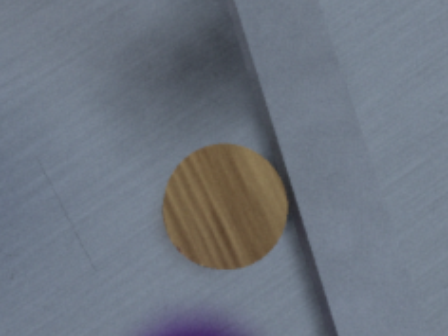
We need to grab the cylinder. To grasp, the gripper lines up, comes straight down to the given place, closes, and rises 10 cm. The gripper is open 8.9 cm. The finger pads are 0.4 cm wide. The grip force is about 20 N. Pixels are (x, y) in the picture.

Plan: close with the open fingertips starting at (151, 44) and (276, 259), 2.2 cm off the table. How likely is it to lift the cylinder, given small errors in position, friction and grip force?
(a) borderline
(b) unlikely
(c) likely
a
